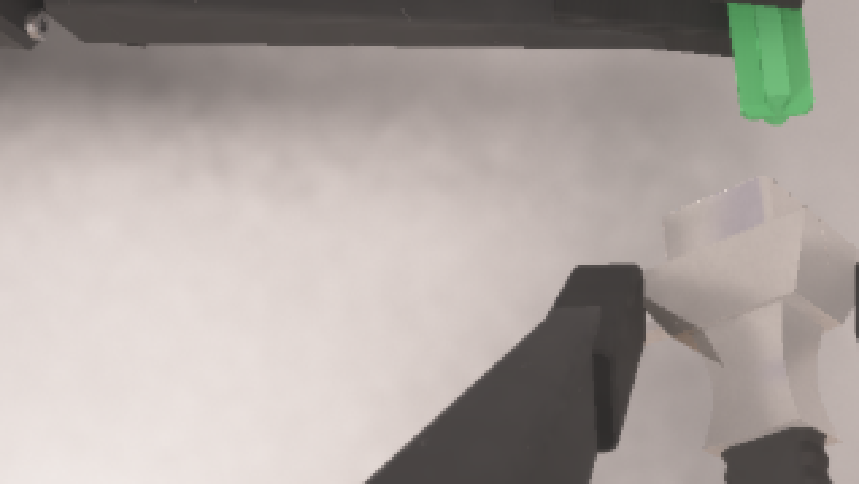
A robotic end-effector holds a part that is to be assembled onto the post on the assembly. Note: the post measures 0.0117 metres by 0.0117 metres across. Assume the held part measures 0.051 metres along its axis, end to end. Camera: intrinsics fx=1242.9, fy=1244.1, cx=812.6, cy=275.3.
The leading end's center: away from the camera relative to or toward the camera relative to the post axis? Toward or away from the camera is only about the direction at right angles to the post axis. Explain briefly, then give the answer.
Leading end at (742, 219), post at (778, 116)
Gap along the axis ≈ 18.7 mm
Pushed straight on, it lands at (728, 100)
Its miss has a component of 21.5 px toward the camera
Scale that way ≈ 2.23 px/mm
Offset = 21.5 / 2.23 = 9.6 mm
So: Toward

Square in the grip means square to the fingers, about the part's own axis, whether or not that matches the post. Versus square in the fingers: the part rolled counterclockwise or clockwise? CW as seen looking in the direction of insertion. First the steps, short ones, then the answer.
Across its leading end, its midline runs from (691, 239) to (796, 197)
Square in the fingers, that would run from (681, 225) to (803, 212)
So it's rolled about 30° counterclockwise
So: Counterclockwise

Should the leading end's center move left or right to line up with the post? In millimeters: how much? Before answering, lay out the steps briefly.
Leading end at (742, 219), post at (778, 116)
Gap along the axis ≈ 18.7 mm
Pushed straight on, it lands at (728, 100)
Its miss has a component of 47.2 px left
Scale that way ≈ 6.44 px/mm
Offset = 47.2 / 6.44 = 7.3 mm
So: Right, 7.3 mm

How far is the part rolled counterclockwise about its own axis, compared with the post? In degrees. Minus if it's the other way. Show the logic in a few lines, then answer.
Across its leading end, its midline runs from (691, 239) to (796, 197)
Matched to the post, that would run from (681, 226) to (803, 212)
So it's rolled about 29° counterclockwise
So: 29

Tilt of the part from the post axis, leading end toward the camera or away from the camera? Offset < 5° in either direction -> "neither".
Away

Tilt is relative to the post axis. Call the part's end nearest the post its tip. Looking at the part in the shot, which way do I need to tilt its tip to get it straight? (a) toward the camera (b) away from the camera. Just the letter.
a

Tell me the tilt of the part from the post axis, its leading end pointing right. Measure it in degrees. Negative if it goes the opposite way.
-1

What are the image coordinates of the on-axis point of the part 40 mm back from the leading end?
(777, 476)

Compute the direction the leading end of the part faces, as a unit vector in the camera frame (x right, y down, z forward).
[-0.14, -0.88, 0.46]

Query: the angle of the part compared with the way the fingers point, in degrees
49°

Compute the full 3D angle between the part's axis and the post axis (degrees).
15°
